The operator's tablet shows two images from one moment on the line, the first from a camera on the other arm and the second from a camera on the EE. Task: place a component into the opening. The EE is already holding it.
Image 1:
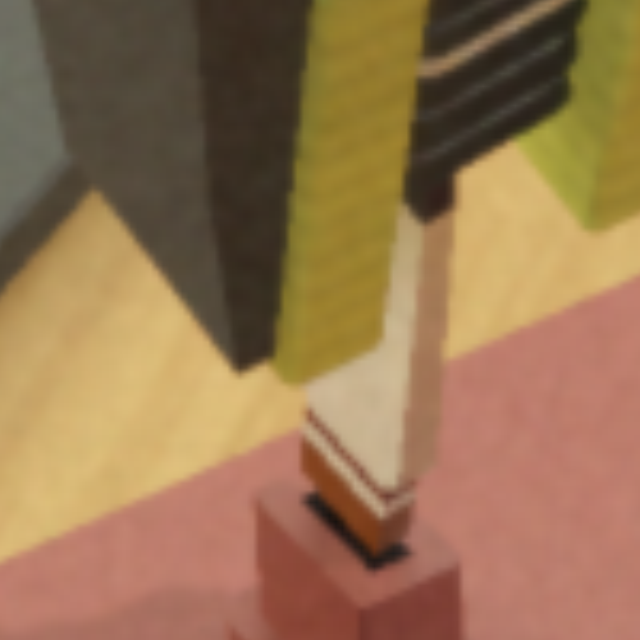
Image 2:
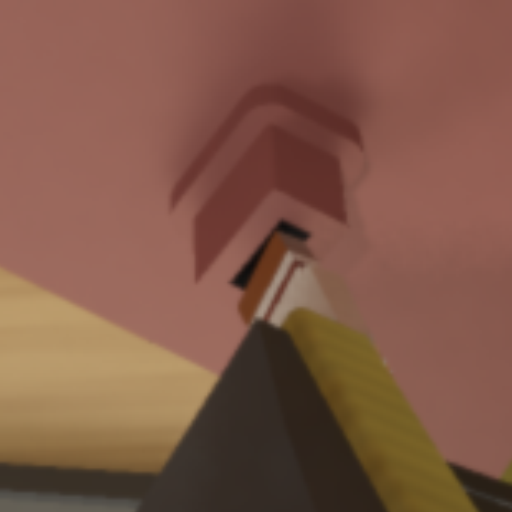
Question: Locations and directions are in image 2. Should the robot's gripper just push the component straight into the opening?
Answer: Not yet. Swing the component's tail end 11.8° left and 10.7° to the far side, pivoting on its leading end. Roll it 5.3° clockwise, as seen from its tail end. Then slide it straight in.

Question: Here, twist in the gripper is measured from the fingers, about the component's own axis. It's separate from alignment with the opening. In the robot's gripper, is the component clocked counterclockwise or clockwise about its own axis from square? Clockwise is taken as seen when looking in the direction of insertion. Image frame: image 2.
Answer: counterclockwise

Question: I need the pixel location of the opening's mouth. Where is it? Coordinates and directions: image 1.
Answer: [356, 526]

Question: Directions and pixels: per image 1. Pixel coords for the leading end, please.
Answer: [354, 503]

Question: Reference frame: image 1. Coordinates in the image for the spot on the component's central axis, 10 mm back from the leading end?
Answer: [366, 411]

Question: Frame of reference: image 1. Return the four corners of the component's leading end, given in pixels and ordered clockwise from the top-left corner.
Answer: [298, 470], [332, 449], [409, 536], [376, 557]

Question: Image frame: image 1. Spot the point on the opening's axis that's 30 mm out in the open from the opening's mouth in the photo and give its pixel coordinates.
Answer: [342, 132]

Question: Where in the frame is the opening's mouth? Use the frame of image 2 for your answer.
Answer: [270, 259]

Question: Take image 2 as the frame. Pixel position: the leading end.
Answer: [269, 273]

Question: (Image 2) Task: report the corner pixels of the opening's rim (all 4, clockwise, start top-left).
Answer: [281, 218], [312, 234], [259, 298], [228, 283]

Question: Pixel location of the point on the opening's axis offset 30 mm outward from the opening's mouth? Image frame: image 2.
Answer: [286, 509]

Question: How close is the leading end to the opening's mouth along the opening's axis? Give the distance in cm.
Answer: 0.17 cm

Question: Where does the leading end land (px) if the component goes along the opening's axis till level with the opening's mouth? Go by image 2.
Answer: [268, 260]

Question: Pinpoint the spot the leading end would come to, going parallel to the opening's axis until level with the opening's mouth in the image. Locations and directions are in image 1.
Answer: [354, 524]
